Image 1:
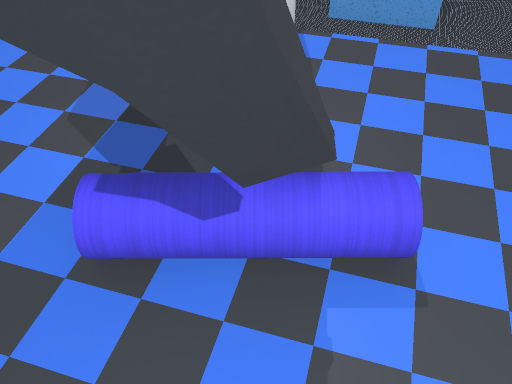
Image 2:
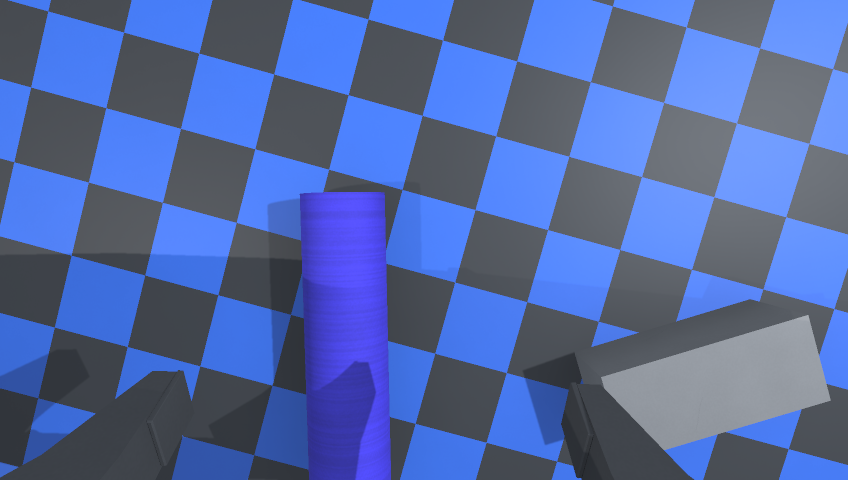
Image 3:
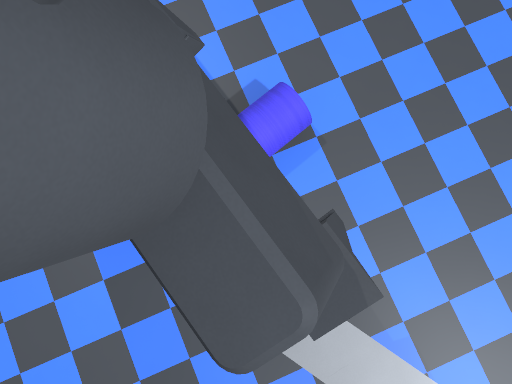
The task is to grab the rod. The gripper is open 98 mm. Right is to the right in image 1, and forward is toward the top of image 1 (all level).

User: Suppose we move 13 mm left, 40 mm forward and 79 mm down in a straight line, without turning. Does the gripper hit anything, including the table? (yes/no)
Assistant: no
